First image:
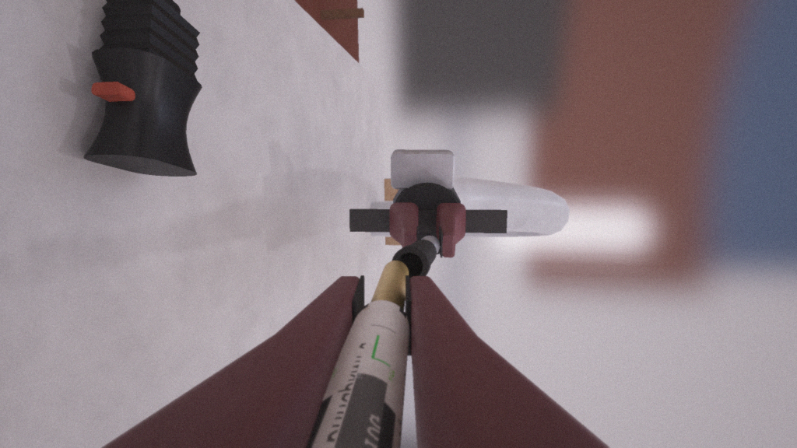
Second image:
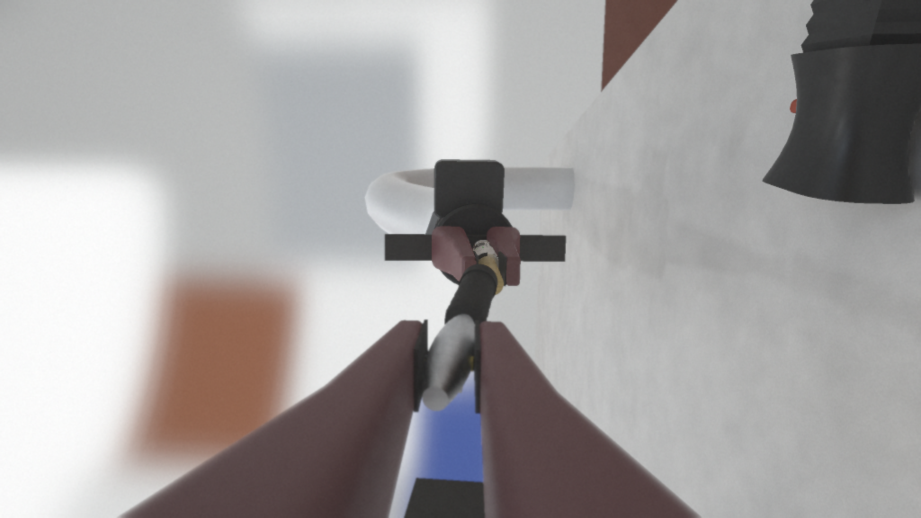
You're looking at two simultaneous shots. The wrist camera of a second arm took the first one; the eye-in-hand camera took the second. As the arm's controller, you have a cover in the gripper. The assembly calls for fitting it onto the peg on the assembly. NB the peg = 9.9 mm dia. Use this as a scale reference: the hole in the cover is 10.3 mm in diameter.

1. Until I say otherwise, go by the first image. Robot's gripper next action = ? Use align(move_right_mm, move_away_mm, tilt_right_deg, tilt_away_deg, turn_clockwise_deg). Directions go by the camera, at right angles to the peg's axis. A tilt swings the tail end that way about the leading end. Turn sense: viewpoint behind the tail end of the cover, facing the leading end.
align(-4.8, 2.8, -8, -4, 0)
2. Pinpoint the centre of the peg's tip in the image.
(395, 273)
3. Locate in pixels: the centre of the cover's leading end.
(409, 265)
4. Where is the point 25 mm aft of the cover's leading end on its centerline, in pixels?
(418, 257)
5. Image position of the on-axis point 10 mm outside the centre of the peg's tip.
(397, 266)
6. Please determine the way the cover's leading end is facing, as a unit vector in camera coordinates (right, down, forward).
[-0.18, 0.05, -0.98]
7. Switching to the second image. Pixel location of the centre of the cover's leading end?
(479, 281)
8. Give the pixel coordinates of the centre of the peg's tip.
(491, 284)
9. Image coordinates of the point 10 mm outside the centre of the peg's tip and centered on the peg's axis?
(493, 289)
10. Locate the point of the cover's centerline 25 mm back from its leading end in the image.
(472, 300)
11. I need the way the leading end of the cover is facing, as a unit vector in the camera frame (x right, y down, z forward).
[0.14, -0.22, 0.96]
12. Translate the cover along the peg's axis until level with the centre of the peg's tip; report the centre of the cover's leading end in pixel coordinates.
(479, 279)
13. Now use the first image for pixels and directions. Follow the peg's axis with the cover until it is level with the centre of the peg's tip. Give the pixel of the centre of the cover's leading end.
(409, 268)
